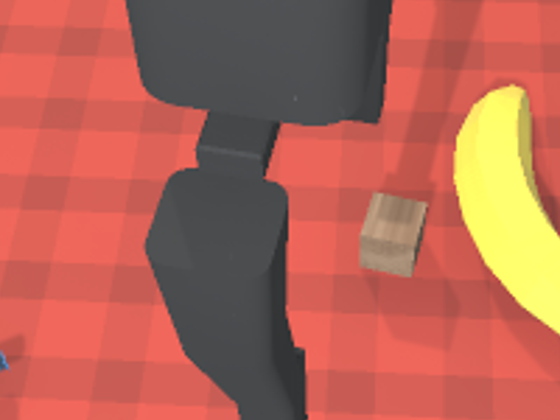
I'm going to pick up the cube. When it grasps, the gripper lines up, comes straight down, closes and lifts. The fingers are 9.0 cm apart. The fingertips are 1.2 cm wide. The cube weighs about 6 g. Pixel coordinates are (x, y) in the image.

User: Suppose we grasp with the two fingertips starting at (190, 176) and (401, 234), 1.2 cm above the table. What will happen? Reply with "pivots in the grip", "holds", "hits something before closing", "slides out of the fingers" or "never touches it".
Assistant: hits something before closing
